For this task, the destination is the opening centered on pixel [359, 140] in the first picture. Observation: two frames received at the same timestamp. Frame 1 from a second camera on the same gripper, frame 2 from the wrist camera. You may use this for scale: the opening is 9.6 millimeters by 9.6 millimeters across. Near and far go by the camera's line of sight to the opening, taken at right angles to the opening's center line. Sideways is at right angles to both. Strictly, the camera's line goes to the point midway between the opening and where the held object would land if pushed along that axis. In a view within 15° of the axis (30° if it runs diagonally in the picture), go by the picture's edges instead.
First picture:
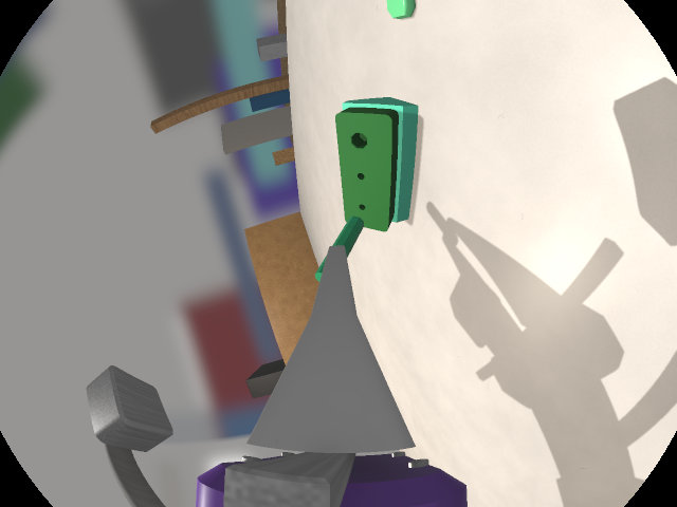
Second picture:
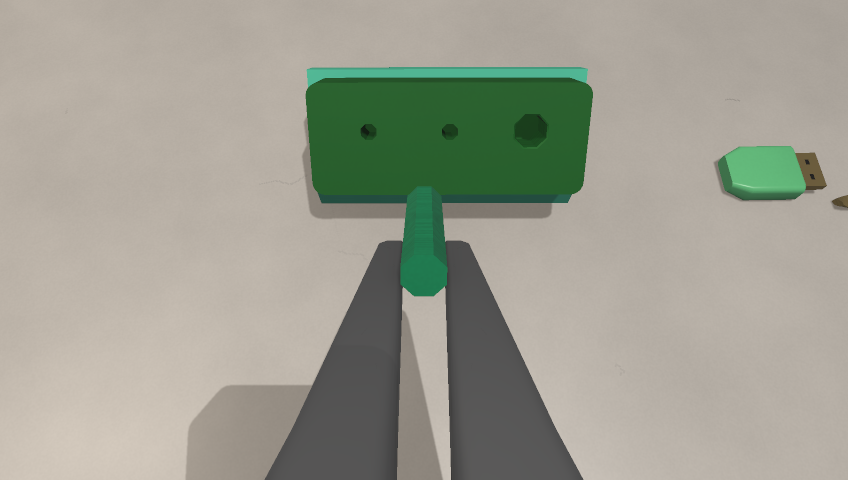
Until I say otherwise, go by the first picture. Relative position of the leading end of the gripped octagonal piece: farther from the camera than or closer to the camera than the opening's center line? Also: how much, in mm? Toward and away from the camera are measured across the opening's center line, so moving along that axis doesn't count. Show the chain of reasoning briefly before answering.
The first picture: leading end at (356, 222), opening at (359, 140)
The second picture: leading end at (424, 202), opening at (531, 131)
Let g be the gap along the axis, d the offset away from the first picture's camera, and s the offset to the right in the first picture
s ≈ 27.4 mm
In the first picture it looks 30.2 mm out along the axis: 0.48 g + 0.86 d - 0.17 s = 30.2
In the second picture it looks -6.6 mm out along the axis: 0.26 g - 0.96 d + 0.13 s = -6.6
Solving: g = 36.1 mm, d = 20.4 mm
So: Farther, 20.4 mm
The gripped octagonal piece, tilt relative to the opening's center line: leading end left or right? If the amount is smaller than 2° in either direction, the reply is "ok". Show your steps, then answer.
Leading end at (356, 222)
10 mm back along its center line: (349, 234)
If it were straight, that would be at (349, 234)
The difference has a component of 0.4 px right
At about 1.95 px/mm, that's 0.4 / 1.95 = 0.2 mm
Its rear end leans asin(0.2 / 10) = 1° that way, so its leading end points left
So: ok
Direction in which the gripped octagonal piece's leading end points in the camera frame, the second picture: [0.00, -0.39, 0.92]
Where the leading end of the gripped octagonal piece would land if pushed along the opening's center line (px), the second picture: (424, 167)
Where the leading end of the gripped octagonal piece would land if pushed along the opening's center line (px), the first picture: (377, 189)
